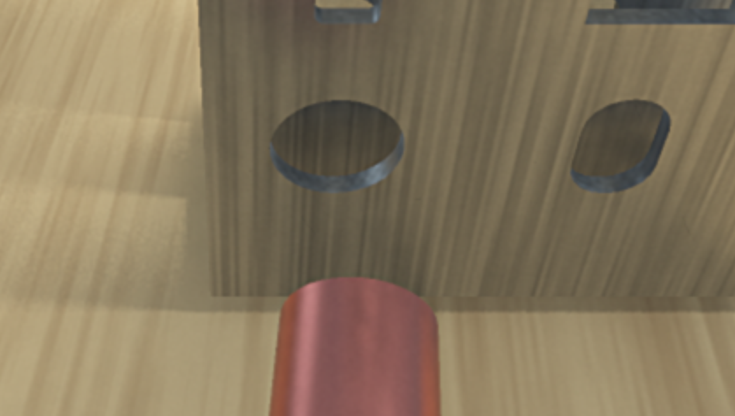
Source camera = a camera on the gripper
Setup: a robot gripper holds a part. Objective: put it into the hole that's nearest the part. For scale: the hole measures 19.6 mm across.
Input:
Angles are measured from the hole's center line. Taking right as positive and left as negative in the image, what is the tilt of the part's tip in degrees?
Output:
7°

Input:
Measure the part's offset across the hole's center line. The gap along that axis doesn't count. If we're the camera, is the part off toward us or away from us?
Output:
toward us

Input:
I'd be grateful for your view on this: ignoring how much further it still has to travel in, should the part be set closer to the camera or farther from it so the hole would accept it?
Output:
farther
